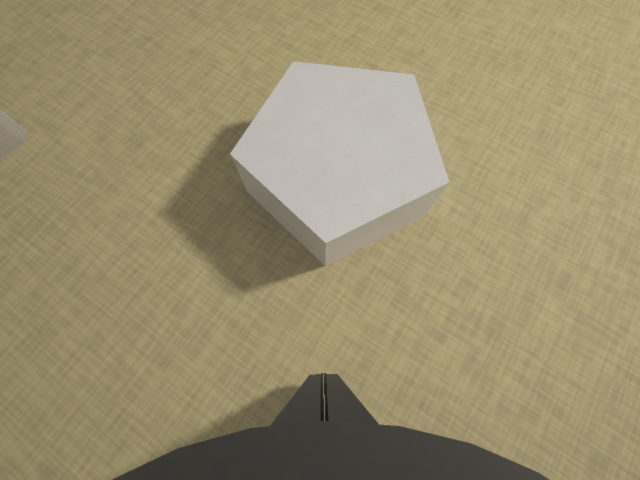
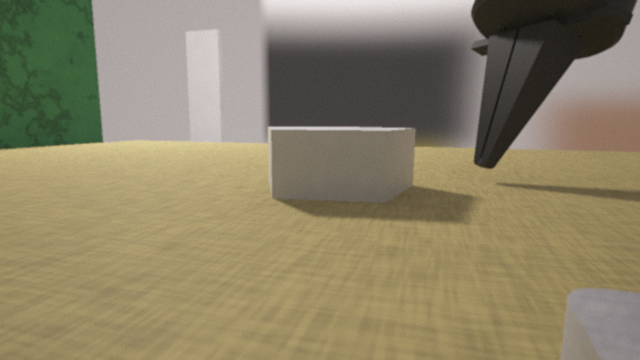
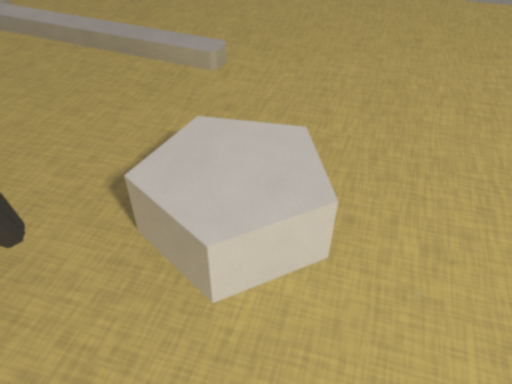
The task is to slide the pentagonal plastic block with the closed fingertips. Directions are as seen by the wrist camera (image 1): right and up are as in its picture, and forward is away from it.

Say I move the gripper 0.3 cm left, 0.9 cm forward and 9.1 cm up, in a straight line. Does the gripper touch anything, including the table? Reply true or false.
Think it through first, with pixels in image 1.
Path of the gripper's tip: (323, 381) to (314, 137)
Height above the table: 0.9 cm to 3.1 cm
After 4.4 cm, a finger hits the pentagonal plastic block at (325, 251).
Answer: true

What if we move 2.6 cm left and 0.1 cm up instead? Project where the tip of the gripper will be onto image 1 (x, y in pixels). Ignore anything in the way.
(251, 379)

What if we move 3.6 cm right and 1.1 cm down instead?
(422, 411)
